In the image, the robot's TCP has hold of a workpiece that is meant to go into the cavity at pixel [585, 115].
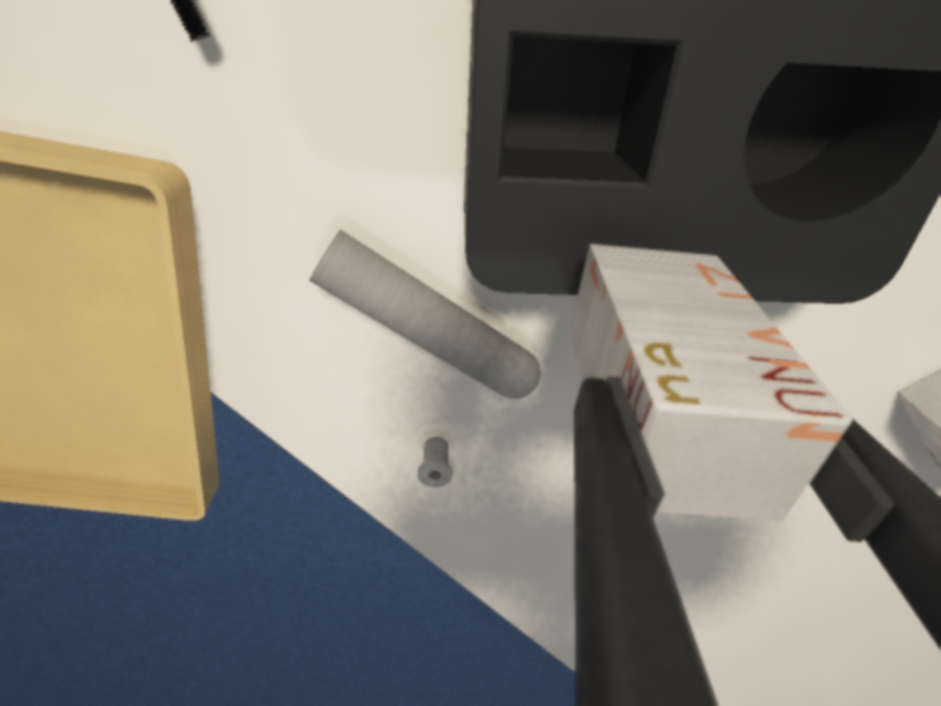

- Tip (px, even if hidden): (638, 293)
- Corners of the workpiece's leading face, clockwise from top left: (592, 246), (711, 257), (681, 336), (572, 326)
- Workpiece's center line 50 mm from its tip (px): (707, 433)
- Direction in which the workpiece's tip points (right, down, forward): [0.02, -0.58, 0.82]
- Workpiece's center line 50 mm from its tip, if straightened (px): (721, 427)
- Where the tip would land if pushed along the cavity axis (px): (626, 272)

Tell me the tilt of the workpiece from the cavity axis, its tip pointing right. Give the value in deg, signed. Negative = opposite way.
2.3

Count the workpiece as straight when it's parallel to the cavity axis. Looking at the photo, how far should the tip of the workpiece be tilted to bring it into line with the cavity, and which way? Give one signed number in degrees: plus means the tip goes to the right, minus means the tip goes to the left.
-2.3°

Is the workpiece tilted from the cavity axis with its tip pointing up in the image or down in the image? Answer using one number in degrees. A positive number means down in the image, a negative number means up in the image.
-1.5

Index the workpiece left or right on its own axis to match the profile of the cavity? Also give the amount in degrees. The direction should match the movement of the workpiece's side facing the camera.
Left, 2.3 degrees

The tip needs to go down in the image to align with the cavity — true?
No

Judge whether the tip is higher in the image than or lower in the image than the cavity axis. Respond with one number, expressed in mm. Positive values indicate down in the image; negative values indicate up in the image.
39.3
